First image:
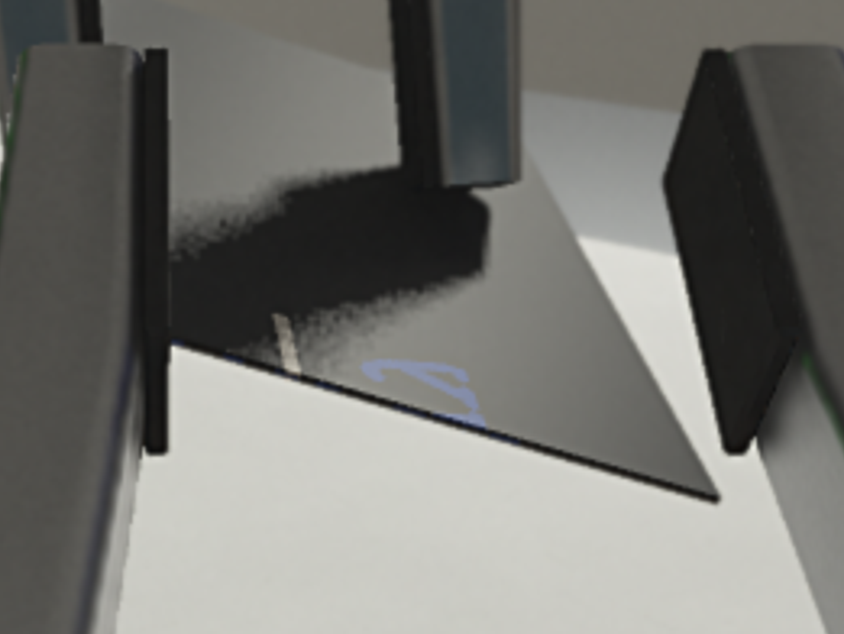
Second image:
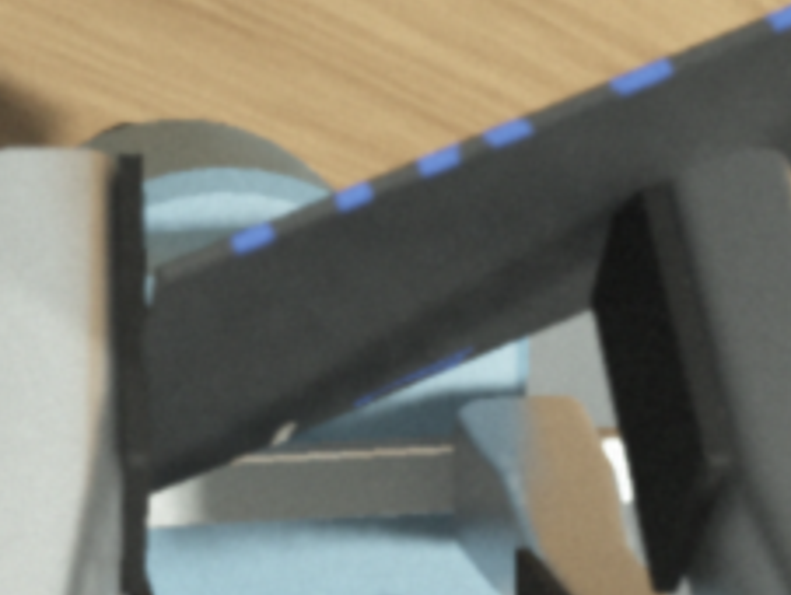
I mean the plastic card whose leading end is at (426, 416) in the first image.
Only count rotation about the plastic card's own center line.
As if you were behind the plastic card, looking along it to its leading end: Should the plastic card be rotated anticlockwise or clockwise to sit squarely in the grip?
Clockwise

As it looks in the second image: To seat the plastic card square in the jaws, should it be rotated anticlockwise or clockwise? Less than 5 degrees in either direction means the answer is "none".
Clockwise
